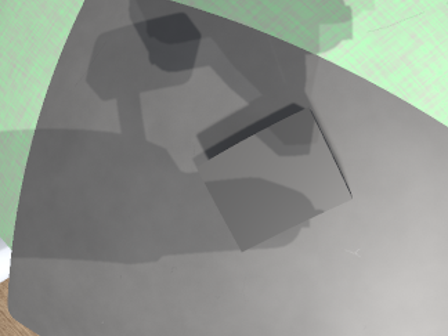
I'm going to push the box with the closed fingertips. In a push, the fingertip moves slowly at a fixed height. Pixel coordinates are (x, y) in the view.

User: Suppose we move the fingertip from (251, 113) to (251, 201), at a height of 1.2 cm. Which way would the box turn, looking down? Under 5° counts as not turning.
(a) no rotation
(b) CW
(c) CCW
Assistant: c
